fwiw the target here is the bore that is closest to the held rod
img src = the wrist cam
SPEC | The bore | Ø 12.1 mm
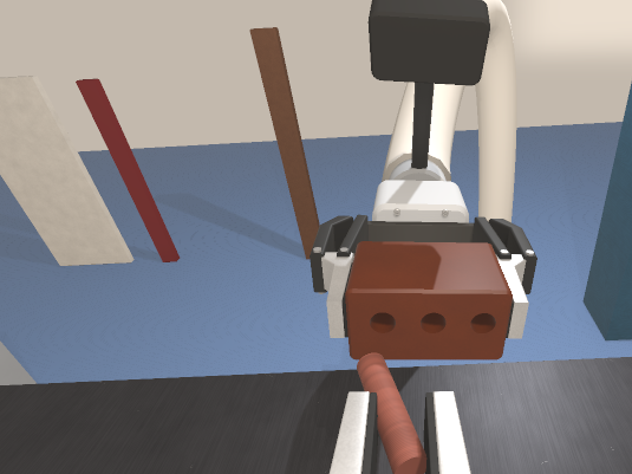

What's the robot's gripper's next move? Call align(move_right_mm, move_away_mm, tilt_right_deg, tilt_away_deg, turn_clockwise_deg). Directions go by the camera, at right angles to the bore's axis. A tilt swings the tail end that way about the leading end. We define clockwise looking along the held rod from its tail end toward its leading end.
align(3.5, -1.0, -19, 2, 0)
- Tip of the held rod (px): [370, 364]
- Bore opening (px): [382, 323]
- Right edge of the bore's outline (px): [395, 324]
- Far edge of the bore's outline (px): [381, 333]
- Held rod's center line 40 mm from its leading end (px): [402, 445]
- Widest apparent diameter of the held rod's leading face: 29 px
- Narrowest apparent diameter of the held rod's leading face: 20 px
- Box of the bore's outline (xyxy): [369, 312, 395, 333]
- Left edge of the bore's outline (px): [369, 321]
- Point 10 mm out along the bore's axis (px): [381, 336]
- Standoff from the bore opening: 26.7 mm
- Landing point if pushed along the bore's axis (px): [375, 324]
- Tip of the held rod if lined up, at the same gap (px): [379, 363]
